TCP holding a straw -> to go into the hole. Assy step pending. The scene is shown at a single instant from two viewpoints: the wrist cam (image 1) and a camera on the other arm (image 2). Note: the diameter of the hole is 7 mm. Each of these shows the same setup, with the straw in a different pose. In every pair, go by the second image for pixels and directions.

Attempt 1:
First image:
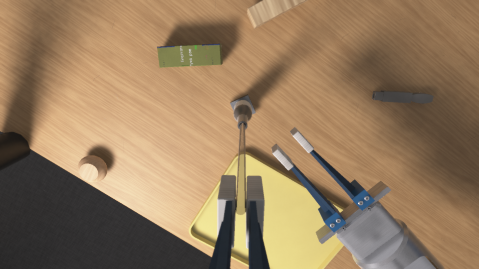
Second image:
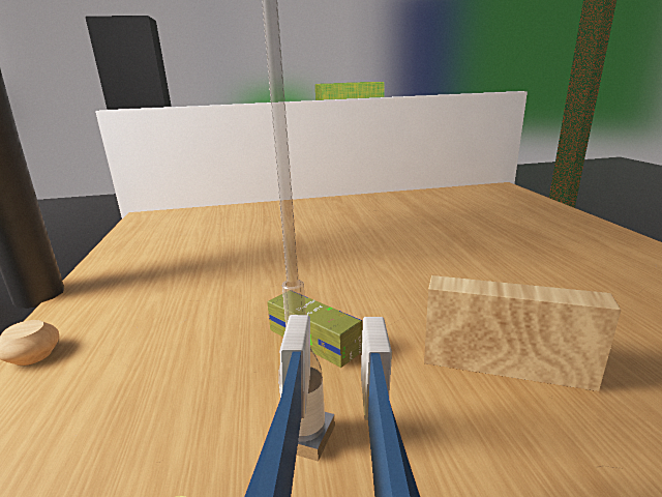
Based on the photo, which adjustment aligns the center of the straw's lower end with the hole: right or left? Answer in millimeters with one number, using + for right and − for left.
0.0
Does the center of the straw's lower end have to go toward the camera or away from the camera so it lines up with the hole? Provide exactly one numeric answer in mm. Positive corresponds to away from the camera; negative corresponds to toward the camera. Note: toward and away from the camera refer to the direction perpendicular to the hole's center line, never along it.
0.0
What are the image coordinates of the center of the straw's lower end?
(292, 279)
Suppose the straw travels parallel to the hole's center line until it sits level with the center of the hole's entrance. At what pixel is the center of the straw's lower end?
(292, 283)

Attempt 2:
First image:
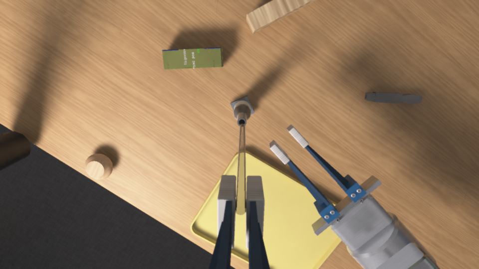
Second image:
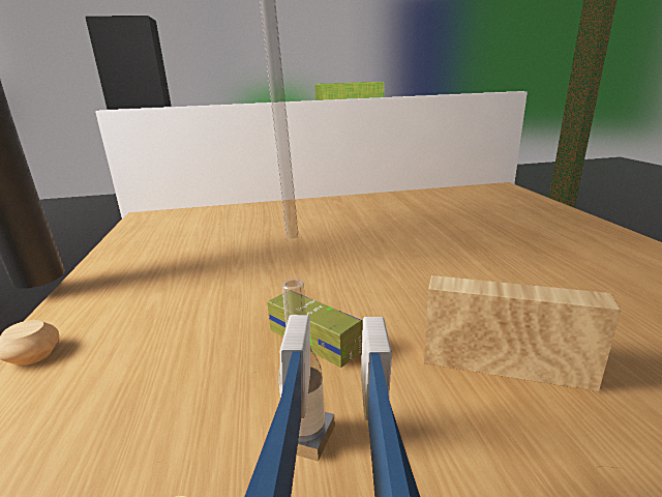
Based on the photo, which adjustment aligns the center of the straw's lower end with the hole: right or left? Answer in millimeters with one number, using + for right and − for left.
-1.5
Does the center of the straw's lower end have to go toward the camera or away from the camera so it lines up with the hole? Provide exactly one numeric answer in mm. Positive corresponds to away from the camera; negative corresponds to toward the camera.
0.0
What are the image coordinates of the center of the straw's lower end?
(292, 236)
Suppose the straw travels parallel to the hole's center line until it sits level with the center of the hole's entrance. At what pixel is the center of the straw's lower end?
(296, 283)

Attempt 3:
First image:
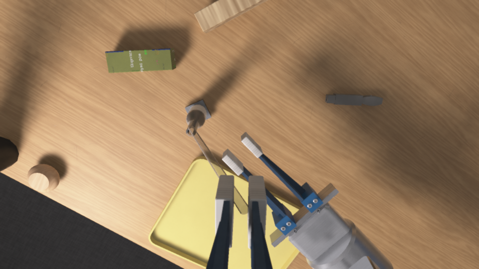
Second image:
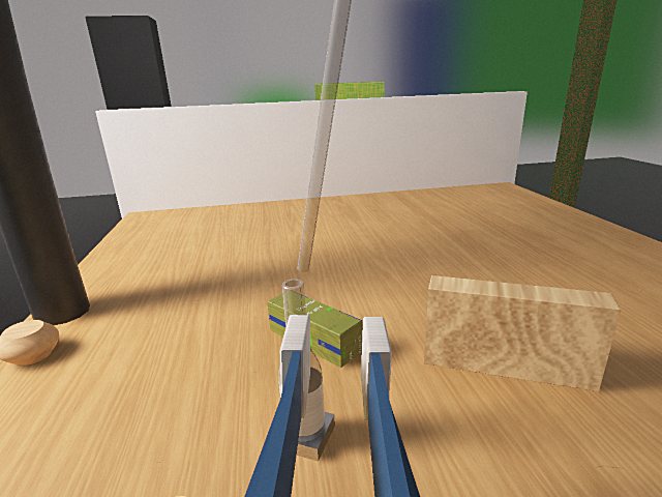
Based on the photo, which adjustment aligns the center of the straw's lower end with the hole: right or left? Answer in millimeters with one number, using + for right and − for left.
-5.4
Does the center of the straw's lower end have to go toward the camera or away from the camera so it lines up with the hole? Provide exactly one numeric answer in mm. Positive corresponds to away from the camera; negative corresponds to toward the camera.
-3.4
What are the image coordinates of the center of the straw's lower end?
(303, 268)
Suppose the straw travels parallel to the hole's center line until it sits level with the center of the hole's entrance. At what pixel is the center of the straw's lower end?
(304, 279)

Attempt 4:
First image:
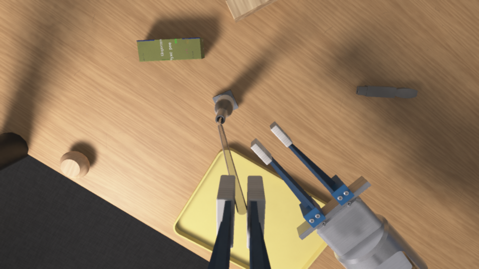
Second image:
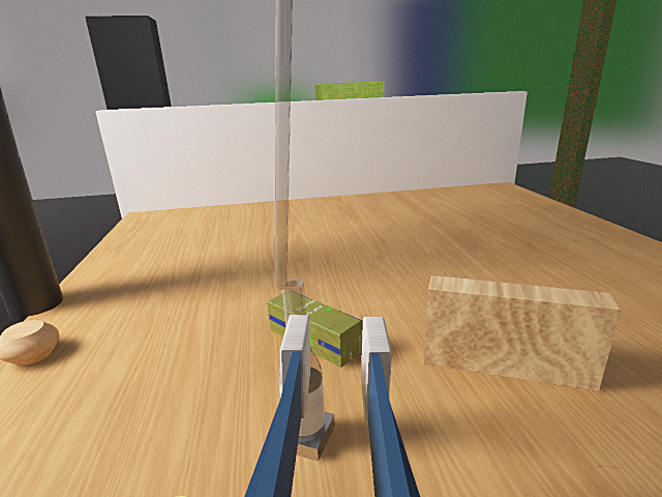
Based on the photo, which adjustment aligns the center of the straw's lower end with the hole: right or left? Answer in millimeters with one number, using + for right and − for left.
+5.7
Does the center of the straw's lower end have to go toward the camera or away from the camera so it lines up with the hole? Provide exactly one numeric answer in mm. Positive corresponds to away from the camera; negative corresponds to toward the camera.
+4.4
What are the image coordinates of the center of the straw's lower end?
(280, 286)
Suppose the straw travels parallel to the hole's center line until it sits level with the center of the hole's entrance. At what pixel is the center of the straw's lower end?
(280, 288)

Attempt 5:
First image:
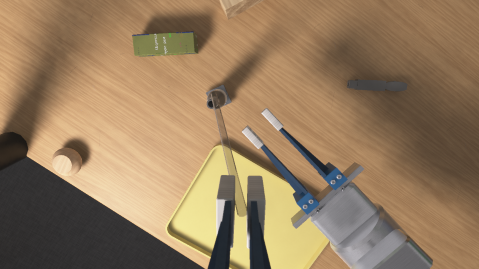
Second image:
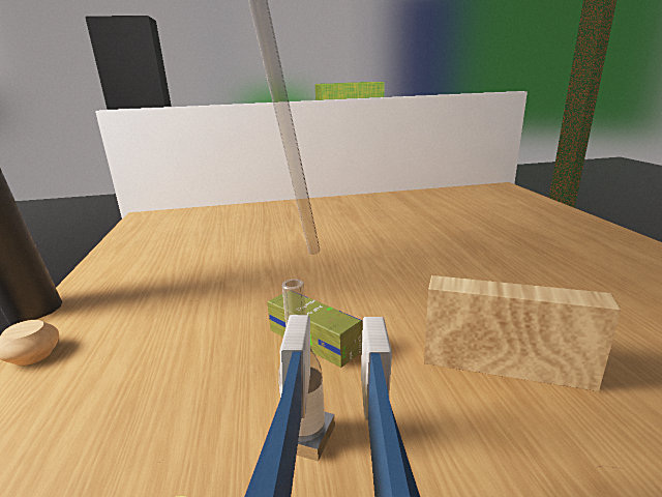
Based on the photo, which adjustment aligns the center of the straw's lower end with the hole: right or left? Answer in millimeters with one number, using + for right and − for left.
-11.0
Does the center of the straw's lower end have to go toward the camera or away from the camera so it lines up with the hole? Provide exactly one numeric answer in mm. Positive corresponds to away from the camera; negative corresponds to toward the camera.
-4.0
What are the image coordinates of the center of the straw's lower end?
(314, 250)
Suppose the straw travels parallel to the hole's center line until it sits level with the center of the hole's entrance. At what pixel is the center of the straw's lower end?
(315, 278)

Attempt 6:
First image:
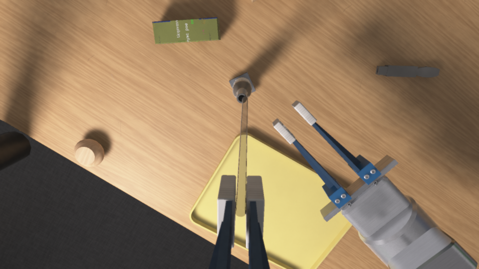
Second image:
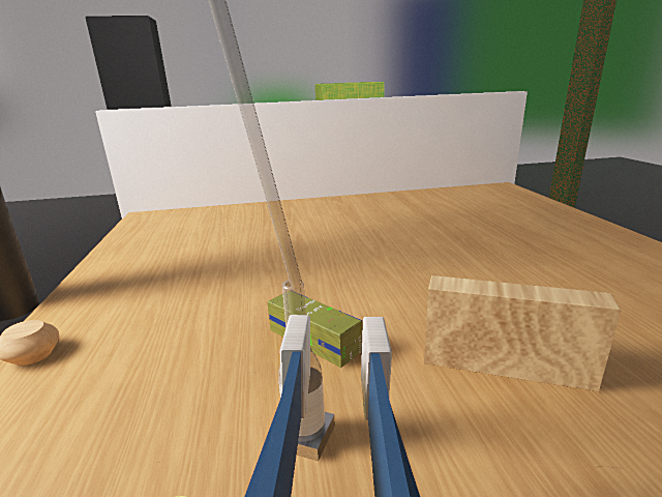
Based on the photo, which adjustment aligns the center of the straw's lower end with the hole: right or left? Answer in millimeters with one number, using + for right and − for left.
-1.7
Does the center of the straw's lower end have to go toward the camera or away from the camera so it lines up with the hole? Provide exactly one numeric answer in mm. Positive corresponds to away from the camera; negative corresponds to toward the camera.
+3.0
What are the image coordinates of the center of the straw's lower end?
(296, 284)
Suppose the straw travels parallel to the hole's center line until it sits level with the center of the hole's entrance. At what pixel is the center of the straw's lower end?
(296, 286)
